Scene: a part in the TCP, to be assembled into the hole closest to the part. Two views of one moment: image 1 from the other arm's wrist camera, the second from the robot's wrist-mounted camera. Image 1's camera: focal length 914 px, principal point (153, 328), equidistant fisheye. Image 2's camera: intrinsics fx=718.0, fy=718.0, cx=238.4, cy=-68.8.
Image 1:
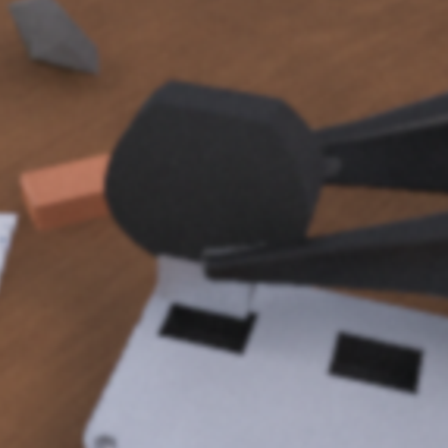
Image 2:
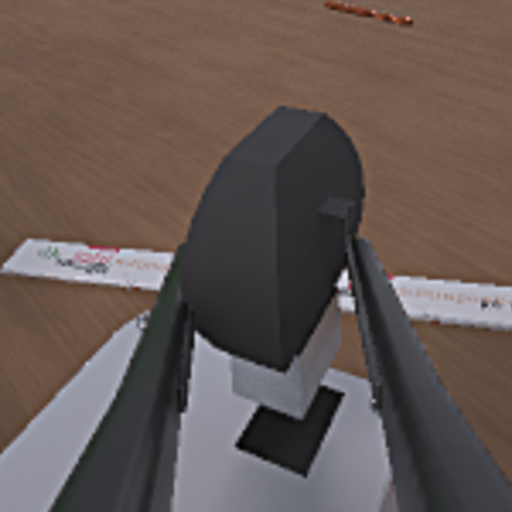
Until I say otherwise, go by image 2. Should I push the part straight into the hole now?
Yes. It's lined up and straight, so slide it straight in.

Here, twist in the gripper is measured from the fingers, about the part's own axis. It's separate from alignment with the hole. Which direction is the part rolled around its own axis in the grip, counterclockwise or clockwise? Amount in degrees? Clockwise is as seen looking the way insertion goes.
clockwise, 26.5°
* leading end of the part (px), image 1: (210, 289)
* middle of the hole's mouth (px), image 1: (208, 324)
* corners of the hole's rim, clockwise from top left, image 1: (175, 294), (259, 313), (243, 355), (156, 335)
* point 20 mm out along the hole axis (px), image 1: (211, 257)
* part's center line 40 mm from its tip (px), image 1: (217, 136)
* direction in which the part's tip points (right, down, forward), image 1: [0.00, 0.71, 0.70]
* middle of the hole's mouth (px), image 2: (291, 419)
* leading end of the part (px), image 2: (289, 369)
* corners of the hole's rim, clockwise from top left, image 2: (279, 369), (345, 392), (306, 477), (233, 447)
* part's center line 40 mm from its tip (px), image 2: (279, 175)
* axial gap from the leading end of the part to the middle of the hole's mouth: 10.8 mm
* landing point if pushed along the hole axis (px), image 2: (291, 419)
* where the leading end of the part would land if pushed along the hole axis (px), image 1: (208, 324)
